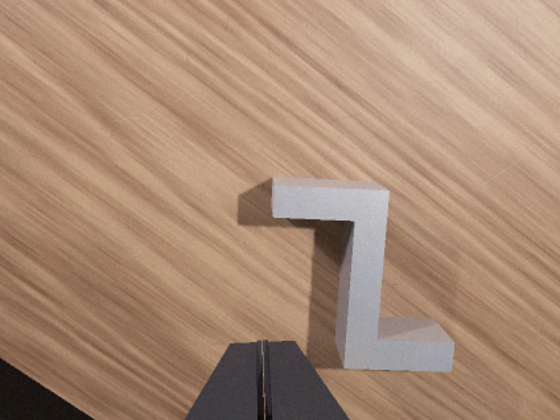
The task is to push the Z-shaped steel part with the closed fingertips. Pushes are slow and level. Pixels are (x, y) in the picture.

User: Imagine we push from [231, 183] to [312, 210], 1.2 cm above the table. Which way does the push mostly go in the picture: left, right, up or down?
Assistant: right

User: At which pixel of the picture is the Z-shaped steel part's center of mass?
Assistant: [360, 271]

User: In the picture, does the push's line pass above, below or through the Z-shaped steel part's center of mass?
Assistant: Above it

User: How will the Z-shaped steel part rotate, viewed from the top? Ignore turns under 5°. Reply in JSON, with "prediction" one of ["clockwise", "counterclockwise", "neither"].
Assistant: {"prediction": "clockwise"}
